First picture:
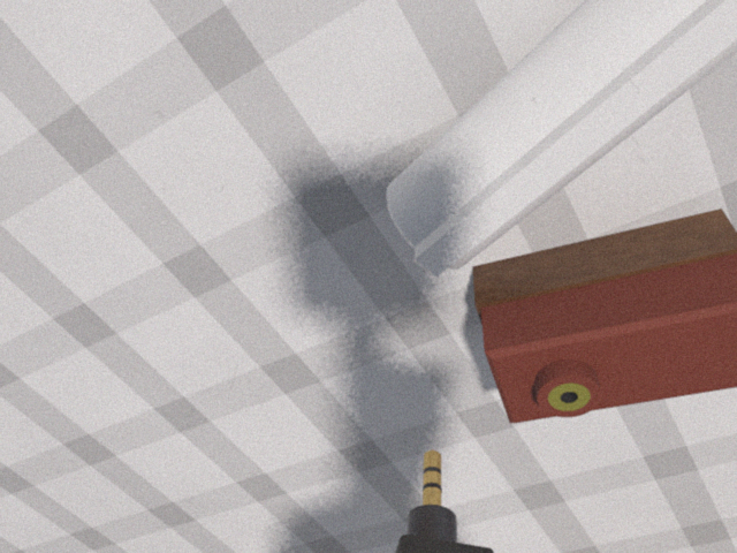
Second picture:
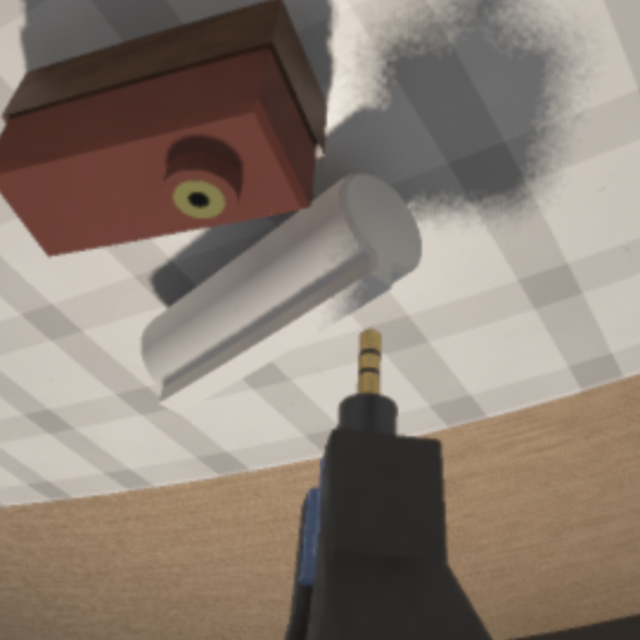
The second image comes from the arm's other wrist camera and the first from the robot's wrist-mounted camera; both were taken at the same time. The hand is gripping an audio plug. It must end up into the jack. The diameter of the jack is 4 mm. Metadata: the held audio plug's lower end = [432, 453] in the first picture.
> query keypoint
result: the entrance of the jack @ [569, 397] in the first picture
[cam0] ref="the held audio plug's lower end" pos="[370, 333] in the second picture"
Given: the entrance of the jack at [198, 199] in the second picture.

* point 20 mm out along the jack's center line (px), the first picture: [584, 473]
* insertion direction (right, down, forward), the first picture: [0.09, -0.61, 0.79]
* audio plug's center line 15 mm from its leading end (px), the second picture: [367, 413]
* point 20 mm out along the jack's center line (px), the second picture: [177, 287]
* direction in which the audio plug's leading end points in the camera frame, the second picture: [0.09, -0.62, 0.78]
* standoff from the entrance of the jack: 22 mm
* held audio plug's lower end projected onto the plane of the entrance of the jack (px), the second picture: [373, 232]
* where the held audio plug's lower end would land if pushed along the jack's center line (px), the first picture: [433, 371]
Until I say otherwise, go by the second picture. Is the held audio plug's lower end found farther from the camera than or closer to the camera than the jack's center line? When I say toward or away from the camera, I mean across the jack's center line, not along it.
farther
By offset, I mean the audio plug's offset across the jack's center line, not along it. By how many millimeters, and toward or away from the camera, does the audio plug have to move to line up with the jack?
3 mm toward the camera.
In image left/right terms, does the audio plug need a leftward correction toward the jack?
Yes
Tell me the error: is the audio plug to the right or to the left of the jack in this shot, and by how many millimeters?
To the right, 31 millimeters
